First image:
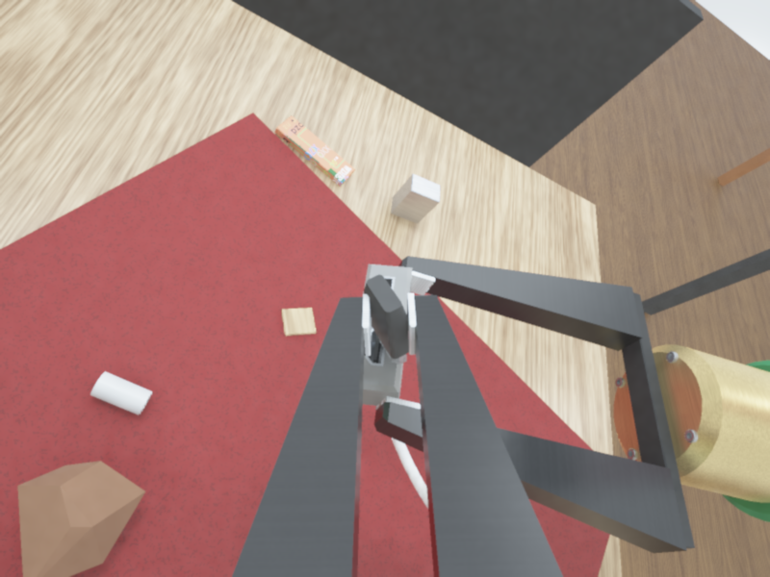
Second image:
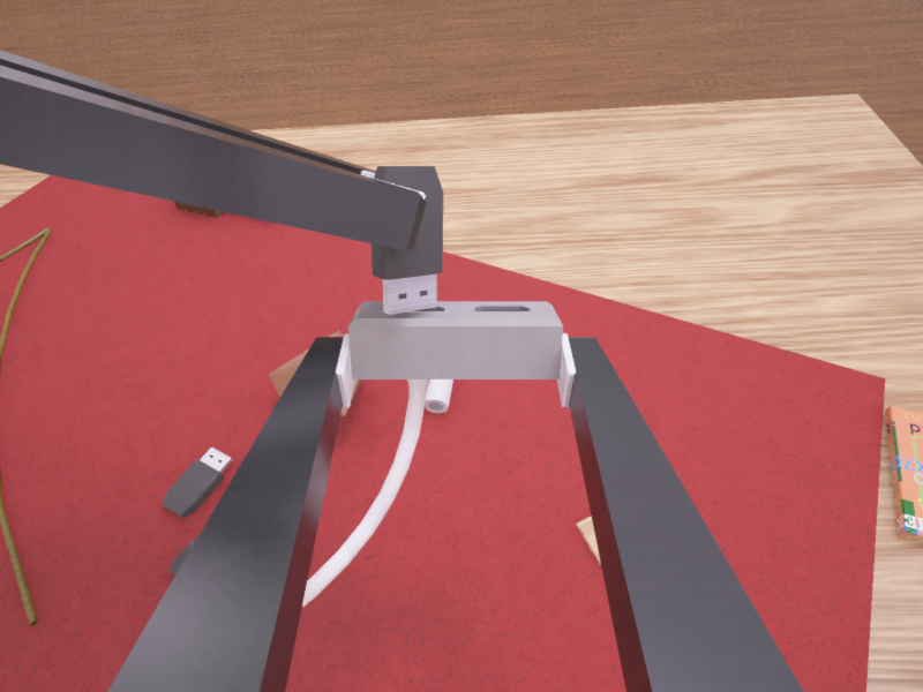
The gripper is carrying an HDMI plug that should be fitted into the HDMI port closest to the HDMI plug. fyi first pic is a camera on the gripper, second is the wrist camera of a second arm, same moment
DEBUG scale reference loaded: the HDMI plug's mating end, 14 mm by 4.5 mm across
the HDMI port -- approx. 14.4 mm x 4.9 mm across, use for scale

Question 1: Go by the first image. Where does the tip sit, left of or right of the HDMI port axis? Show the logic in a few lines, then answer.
Tip at (391, 348), HDMI port at (376, 344)
Gap along the axis ≈ 1.6 mm
Pushed straight in, it lands at (391, 350)
Its miss has a component of 14.5 px right
Scale that way ≈ 2.79 px/mm
Offset = 14.5 / 2.79 = 5.2 mm
=> Right
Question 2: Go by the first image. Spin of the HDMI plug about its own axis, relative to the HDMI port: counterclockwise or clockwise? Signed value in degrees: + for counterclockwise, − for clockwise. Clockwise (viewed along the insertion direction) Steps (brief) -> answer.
Across its tip, its midline runs from (385, 351) to (397, 345)
Matched to the HDMI port, that would run from (385, 348) to (397, 349)
So it's rolled about 36° counterclockwise
=> 36
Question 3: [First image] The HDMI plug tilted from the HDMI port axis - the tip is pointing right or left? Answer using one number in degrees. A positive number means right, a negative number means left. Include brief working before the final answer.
Tip at (391, 348)
30 mm back along its center line: (385, 302)
If it were straight, that would be at (390, 303)
The difference has a component of 5.1 px left
At about 3.3 px/mm, that's 5.1 / 3.3 = 1.5 mm
Its rear end leans asin(1.5 / 30) = 3° that way, so its tip points right
=> 3
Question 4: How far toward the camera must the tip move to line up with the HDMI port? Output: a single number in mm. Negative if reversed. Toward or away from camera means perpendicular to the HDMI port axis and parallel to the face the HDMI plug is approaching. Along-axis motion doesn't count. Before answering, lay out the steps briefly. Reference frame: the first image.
The first image: tip at (391, 348), HDMI port at (376, 344)
The second image: tip at (408, 309), HDMI port at (417, 308)
Let g be the gap along the axis, d the offset away from the first image's camera, and s the offset to the right in the first image
s ≈ 5.2 mm
In the first image it looks -1.8 mm out along the axis: 0.46 g + 0.89 d - 0.03 s = -1.8
In the second image it looks -0.1 mm out along the axis: 0.95 g + 0.03 d - 0.3 s = -0.1
Solving: g = 1.6 mm, d = -2.7 mm
=> -2.7
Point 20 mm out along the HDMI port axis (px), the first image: (374, 316)
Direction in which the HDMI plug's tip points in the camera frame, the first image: [0.08, 0.59, 0.80]
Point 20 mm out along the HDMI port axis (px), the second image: (415, 233)
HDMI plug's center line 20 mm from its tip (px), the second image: (407, 229)
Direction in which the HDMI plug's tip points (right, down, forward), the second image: [-0.01, 0.96, 0.29]
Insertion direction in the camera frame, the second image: [0.00, 0.94, 0.34]
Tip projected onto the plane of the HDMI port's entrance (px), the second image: (408, 315)
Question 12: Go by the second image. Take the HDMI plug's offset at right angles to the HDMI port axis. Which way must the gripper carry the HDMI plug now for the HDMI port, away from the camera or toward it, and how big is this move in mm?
Away from the camera, 5.4 mm.
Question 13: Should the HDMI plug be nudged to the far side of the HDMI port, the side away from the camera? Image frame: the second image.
Yes
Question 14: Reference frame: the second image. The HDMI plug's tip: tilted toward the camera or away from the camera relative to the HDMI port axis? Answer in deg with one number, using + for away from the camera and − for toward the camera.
-3
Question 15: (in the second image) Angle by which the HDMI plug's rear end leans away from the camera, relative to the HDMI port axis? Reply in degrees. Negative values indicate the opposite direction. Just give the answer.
3
